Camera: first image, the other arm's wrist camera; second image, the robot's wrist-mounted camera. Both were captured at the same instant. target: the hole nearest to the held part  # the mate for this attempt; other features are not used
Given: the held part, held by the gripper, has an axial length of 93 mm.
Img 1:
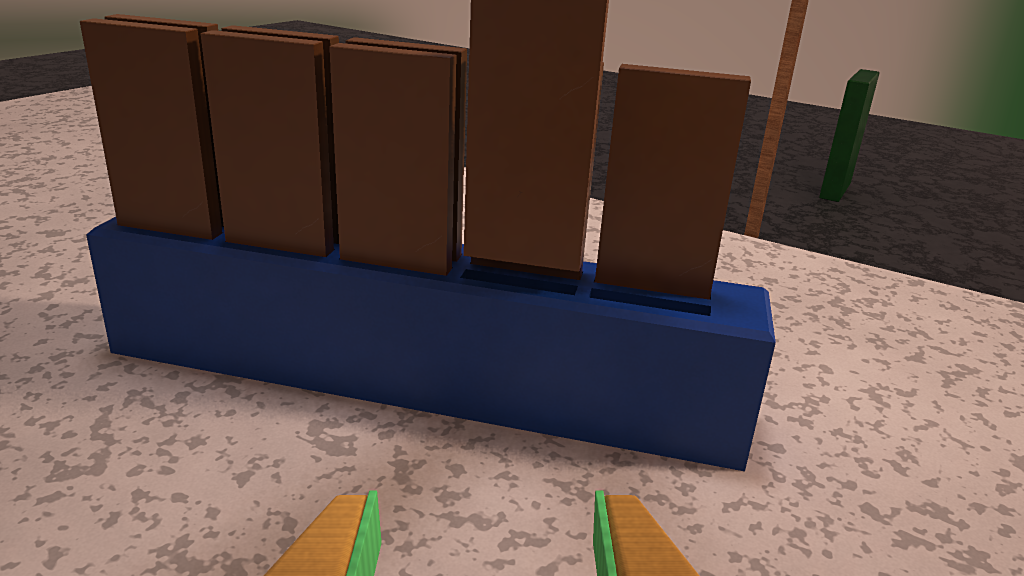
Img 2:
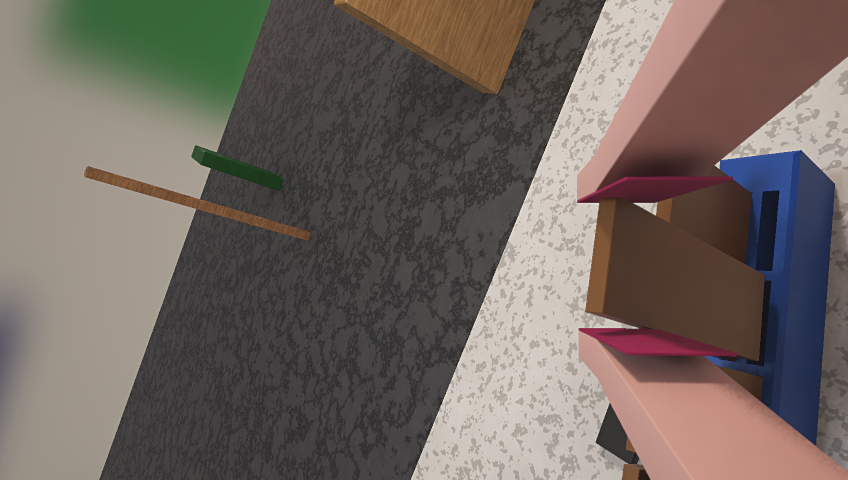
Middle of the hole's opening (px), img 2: x=758, y=322
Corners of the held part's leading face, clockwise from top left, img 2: x=749, y=274, x=765, y=275, x=759, y=361, x=742, y=359
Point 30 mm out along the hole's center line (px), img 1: x=526, y=172
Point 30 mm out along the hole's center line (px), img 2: x=721, y=306
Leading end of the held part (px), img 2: x=754, y=317
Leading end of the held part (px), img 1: x=522, y=260
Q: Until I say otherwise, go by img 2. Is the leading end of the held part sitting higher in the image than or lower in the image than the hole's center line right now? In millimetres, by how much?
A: 1 mm higher
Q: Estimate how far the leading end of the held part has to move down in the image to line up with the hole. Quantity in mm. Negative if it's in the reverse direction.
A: 1
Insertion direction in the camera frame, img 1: [-0.05, 0.89, 0.45]
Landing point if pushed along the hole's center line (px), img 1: x=520, y=283
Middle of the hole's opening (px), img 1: x=518, y=281
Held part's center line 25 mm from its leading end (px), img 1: x=528, y=166
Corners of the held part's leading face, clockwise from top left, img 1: x=468, y=248, x=581, y=263, x=579, y=272, x=463, y=256
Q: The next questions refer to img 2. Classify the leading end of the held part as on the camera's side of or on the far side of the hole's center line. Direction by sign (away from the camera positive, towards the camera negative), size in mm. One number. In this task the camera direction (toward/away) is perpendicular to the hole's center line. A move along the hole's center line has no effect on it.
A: -1
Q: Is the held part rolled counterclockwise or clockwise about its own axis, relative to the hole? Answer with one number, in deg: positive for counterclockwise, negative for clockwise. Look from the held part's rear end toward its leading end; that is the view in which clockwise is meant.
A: 1
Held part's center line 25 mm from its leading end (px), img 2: x=722, y=303
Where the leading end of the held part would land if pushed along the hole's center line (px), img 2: x=761, y=320
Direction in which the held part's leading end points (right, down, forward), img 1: [-0.05, 0.89, 0.45]
